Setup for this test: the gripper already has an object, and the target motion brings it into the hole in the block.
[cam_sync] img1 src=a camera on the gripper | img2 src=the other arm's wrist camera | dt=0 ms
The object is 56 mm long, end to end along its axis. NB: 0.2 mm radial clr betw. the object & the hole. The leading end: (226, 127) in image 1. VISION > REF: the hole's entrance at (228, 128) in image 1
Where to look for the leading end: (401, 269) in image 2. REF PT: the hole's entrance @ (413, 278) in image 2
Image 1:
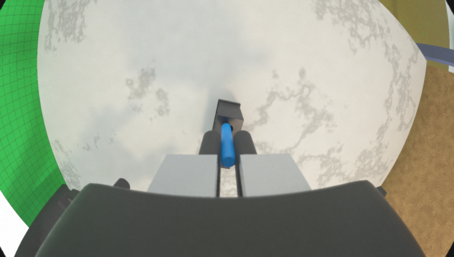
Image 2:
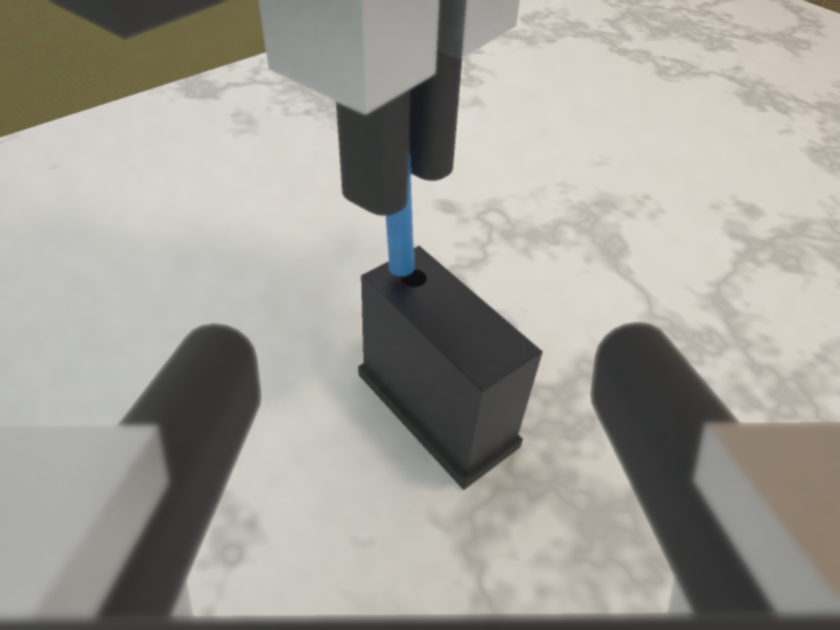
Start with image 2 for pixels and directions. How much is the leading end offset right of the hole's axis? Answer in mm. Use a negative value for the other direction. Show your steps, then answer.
Leading end at (401, 269), hole at (413, 278)
Gap along the axis ≈ 3.3 mm
Pushed straight in, it lands at (401, 277)
Its miss has a component of 12.2 px left
Scale that way ≈ 3.35 px/mm
Offset = 12.2 / 3.35 = 3.6 mm
=> -3.6
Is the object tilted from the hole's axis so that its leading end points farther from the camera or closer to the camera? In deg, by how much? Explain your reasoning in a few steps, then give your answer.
Leading end at (401, 269)
10 mm back along its center line: (400, 242)
If it were straight, that would be at (402, 243)
The difference has a component of 1.7 px farther from the camera
At about 2.35 px/mm, that's 1.7 / 2.35 = 0.7 mm
Its back end leans asin(0.7 / 10) = 4° that way, so its leading end points closer to the camera
=> 4 deg closer
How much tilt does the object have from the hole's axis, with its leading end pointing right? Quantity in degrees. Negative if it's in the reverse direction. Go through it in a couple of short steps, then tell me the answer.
Leading end at (401, 269)
10 mm back along its center line: (400, 242)
If it were straight, that would be at (402, 243)
The difference has a component of 2.5 px left
At about 3.53 px/mm, that's 2.5 / 3.53 = 0.7 mm
Its back end leans asin(0.7 / 10) = 4° that way, so its leading end points right
=> 4
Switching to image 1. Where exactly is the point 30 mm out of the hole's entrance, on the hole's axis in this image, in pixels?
(229, 146)
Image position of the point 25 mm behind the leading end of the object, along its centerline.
(226, 138)
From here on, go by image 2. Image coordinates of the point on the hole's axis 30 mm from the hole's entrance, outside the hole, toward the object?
(418, 197)
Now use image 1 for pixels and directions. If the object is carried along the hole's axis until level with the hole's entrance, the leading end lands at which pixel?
(225, 125)
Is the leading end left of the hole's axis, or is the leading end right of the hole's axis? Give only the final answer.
left
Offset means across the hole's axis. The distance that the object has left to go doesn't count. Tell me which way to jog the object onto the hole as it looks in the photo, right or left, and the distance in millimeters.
Right, 2.1 millimeters
